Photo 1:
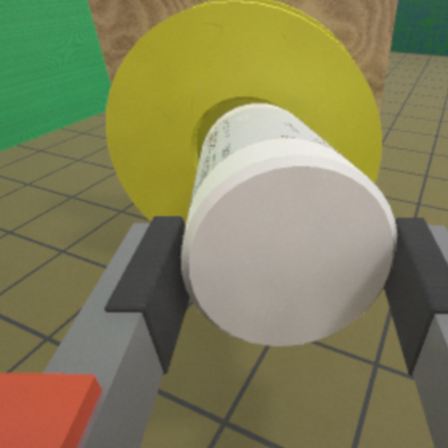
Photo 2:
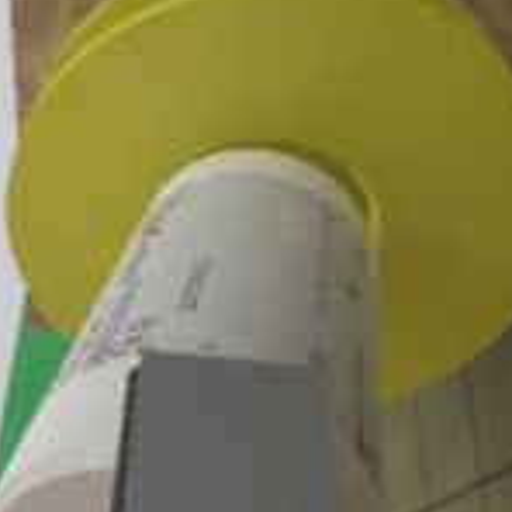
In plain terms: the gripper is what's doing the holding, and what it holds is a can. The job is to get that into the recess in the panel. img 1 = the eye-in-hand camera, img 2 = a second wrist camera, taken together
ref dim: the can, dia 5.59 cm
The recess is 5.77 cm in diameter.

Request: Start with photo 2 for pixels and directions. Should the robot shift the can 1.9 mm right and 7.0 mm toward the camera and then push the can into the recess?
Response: Not yet. That move goes the wrong way. Swing the can's back end 8 deg right and 11 deg away from the camera, pivoting on its leading end. Move the can 1.9 mm right and 7.0 mm away from the camera. Then guide it straight in.
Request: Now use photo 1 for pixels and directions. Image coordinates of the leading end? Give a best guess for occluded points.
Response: (259, 162)
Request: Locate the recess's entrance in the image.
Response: (249, 156)
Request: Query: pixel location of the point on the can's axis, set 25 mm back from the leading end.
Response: (264, 178)
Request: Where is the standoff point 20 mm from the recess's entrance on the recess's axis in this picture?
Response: (245, 173)
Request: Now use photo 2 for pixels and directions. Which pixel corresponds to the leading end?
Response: (255, 251)
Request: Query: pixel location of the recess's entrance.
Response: (261, 235)
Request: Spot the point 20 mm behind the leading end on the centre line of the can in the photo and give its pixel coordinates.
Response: (244, 296)
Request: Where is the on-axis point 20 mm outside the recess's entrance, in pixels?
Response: (265, 288)
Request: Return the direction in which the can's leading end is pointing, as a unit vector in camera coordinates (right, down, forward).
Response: [0.25, -0.37, 0.90]
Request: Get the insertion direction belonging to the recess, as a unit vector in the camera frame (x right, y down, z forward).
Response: [0.08, -0.54, 0.84]
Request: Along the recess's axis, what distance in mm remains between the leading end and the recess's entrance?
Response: 14.3 mm
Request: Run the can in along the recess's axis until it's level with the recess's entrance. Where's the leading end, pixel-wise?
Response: (253, 215)
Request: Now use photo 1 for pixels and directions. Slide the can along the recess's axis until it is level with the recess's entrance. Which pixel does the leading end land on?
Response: (261, 150)
